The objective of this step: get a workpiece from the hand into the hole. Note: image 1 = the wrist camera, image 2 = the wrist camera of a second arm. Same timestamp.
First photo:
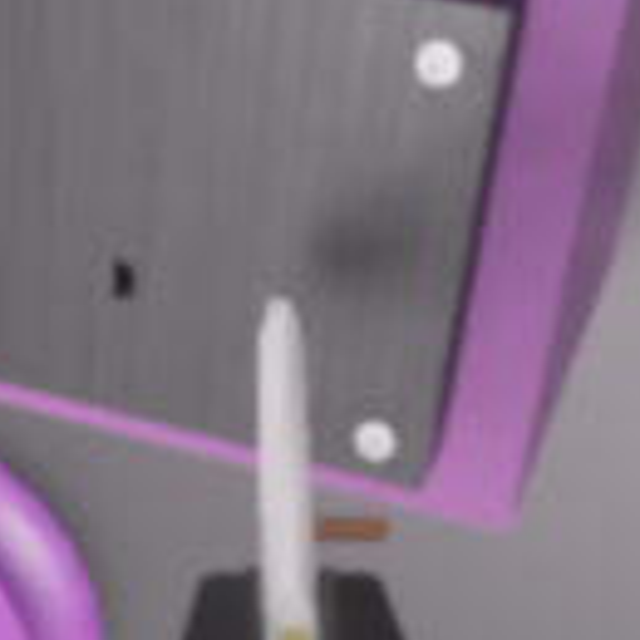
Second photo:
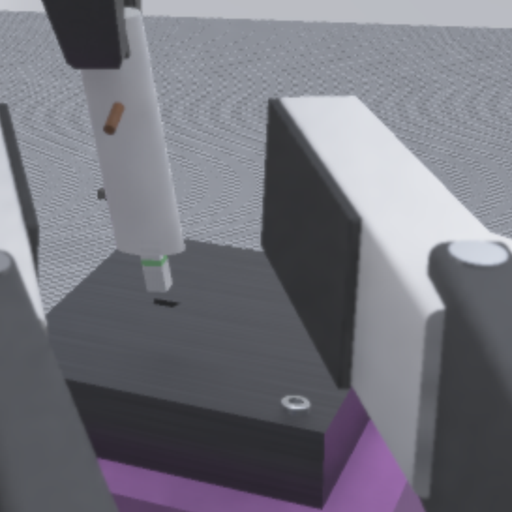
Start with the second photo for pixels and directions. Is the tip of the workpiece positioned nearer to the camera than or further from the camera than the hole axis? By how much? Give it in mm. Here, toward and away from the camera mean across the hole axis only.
nearer, 21.0 mm
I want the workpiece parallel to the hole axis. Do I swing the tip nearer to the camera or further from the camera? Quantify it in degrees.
nearer, 17°
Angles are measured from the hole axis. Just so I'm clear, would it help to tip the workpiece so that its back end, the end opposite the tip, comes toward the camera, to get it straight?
No
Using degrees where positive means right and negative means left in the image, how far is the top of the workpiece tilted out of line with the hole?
-10°
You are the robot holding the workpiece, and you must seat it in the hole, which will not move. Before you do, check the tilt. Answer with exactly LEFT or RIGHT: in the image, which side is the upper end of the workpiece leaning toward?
LEFT
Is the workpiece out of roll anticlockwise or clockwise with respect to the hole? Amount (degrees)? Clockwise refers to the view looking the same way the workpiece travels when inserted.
Can't tell exactly from this view: probably between 22° clockwise and 11° anticlockwise. I'd look again from closer, or from another side.
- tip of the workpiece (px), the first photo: (279, 315)
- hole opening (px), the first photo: (123, 280)
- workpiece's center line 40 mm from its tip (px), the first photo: (288, 568)
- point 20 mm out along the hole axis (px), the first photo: (44, 353)
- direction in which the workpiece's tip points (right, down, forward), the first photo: [0.00, -0.57, 0.82]
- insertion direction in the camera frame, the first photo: [0.32, -0.46, 0.83]
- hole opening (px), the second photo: (165, 303)
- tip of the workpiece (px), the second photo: (158, 287)
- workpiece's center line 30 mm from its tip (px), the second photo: (126, 127)
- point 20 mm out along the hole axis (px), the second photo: (167, 189)
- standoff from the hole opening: 10.9 mm
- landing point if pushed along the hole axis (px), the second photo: (157, 353)
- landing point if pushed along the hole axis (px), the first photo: (311, 276)
